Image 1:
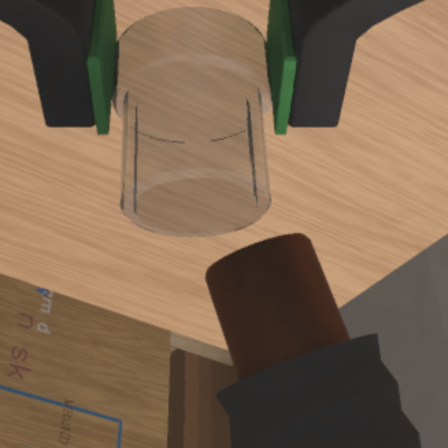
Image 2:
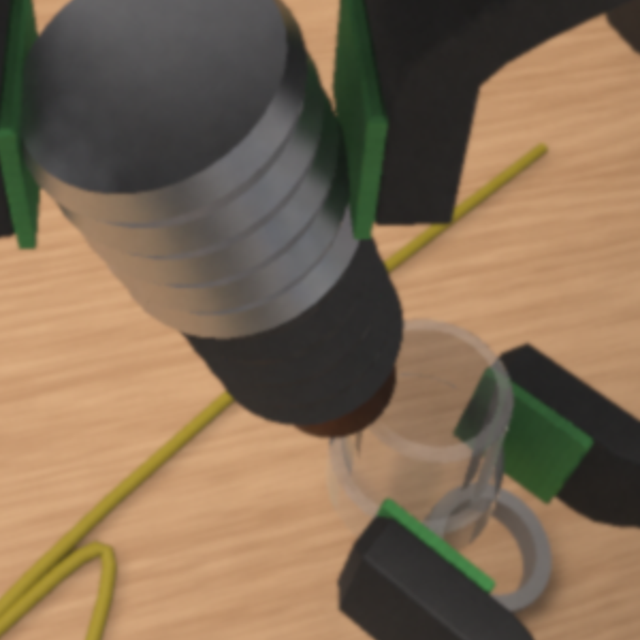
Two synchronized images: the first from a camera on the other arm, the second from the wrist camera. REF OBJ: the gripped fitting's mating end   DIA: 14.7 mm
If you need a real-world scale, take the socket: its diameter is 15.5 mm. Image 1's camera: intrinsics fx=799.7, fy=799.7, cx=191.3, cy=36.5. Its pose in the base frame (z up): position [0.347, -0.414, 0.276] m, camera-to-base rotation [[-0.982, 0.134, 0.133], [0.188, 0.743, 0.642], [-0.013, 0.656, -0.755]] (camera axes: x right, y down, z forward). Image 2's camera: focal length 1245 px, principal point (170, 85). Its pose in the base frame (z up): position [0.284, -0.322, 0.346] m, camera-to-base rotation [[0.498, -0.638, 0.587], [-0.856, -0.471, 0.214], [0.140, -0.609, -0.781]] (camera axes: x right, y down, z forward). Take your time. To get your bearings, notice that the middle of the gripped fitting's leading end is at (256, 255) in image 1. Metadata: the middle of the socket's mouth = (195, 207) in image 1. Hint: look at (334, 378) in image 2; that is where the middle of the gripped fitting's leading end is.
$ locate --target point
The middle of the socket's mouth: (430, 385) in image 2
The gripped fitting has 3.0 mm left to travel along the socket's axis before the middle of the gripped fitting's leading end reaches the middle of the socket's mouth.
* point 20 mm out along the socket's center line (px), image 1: (200, 375)
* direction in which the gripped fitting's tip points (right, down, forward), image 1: [-0.31, -0.83, 0.46]
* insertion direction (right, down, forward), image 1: [-0.03, -0.79, 0.61]
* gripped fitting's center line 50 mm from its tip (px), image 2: (200, 157)
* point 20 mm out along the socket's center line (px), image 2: (453, 287)
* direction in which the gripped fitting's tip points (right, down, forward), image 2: [0.33, 0.55, 0.77]
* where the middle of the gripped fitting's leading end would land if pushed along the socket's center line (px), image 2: (332, 391)
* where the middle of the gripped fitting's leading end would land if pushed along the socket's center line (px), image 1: (254, 233)

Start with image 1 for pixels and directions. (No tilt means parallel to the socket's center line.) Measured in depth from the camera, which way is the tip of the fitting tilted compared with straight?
Toward the camera

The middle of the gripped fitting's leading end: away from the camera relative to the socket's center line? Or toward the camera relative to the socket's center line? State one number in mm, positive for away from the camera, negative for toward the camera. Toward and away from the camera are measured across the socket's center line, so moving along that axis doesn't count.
+8.8

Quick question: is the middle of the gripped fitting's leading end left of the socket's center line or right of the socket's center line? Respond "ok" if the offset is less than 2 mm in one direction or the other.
right

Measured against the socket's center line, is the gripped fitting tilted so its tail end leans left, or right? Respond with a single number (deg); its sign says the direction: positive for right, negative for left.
+16

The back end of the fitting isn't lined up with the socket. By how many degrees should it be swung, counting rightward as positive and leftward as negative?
-16°

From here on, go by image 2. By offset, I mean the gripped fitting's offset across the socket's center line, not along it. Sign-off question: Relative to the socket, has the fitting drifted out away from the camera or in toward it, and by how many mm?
In toward the camera, 3.5 mm

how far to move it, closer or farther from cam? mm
farther, 3.5 mm
